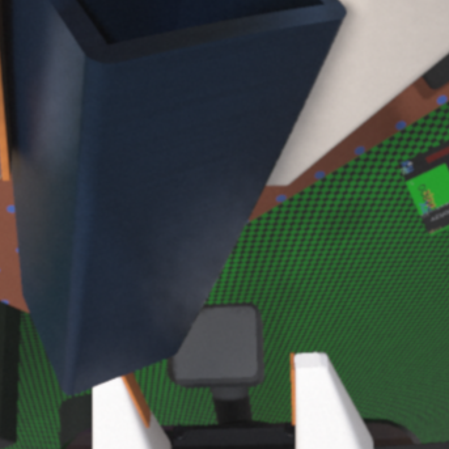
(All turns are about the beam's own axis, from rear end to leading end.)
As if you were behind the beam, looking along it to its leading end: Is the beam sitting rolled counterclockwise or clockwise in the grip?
Counterclockwise
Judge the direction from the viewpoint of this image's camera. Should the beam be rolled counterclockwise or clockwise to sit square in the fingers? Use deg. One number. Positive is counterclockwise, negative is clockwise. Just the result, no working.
-22
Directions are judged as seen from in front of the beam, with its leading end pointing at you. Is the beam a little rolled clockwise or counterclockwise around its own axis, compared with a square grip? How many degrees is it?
Clockwise, 22 degrees
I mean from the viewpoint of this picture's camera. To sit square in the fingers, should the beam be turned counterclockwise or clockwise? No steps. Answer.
Clockwise
